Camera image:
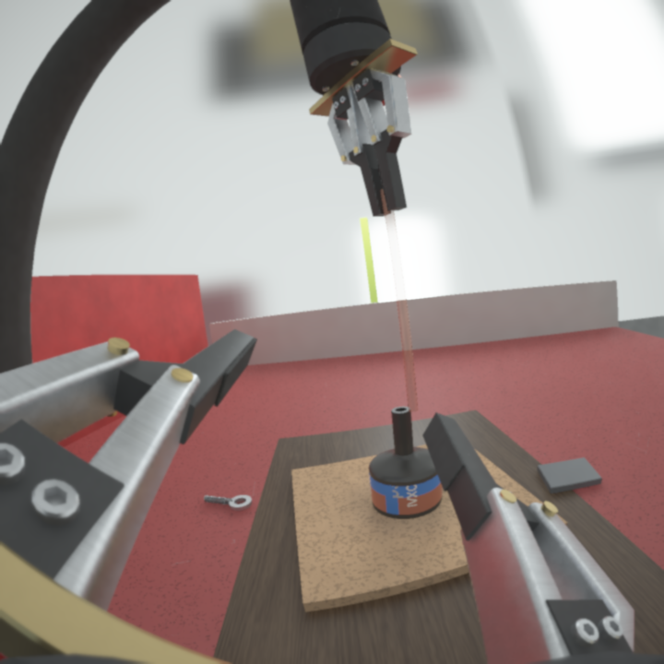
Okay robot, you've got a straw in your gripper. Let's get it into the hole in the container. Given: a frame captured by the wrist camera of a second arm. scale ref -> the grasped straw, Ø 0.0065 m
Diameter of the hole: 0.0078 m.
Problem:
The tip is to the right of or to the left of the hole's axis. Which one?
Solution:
right
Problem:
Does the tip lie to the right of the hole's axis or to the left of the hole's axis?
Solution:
right
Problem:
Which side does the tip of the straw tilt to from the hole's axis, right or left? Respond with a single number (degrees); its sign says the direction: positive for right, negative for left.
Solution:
1
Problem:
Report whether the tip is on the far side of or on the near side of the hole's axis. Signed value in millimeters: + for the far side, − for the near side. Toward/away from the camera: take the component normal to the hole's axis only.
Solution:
-4
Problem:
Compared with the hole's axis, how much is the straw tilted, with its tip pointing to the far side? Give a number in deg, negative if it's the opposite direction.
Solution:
-2
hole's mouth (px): (400, 409)
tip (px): (413, 410)
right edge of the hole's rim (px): (406, 409)
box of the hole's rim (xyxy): [395, 407, 406, 411]
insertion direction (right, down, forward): [0.13, 0.98, 0.13]
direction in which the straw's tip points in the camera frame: [0.13, 0.99, 0.09]
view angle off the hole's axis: 70°
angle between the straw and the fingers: 4°
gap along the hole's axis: 0 mm
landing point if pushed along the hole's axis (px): (413, 410)
